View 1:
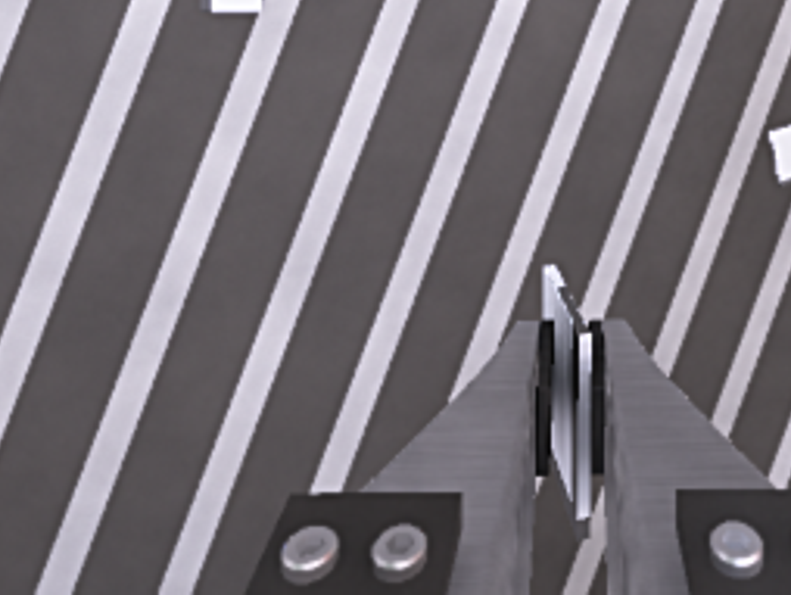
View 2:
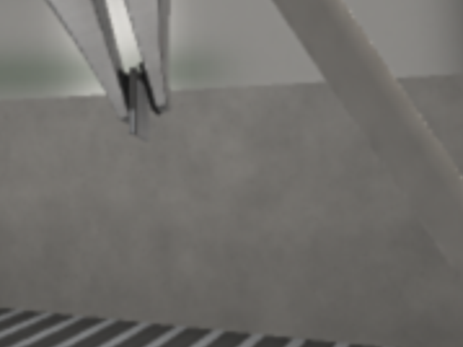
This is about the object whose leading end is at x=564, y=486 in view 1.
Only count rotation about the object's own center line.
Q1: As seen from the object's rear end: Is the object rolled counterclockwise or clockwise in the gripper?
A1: counterclockwise
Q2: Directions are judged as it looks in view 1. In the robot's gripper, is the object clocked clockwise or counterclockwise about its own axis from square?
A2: counterclockwise
